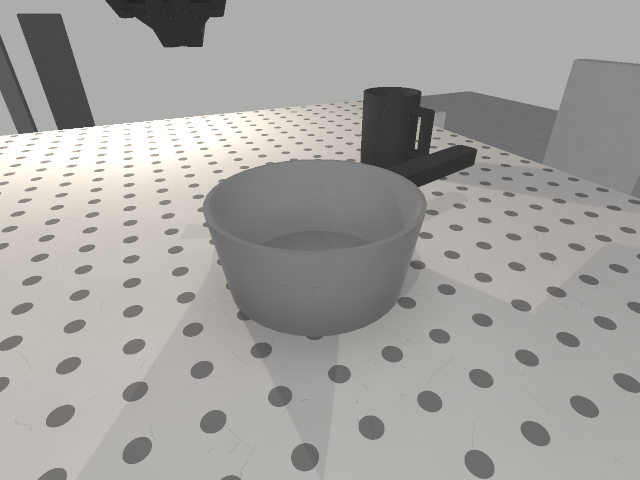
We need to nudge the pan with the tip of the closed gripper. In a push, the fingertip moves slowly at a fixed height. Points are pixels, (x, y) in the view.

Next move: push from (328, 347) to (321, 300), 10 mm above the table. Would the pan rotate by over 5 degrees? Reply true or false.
false
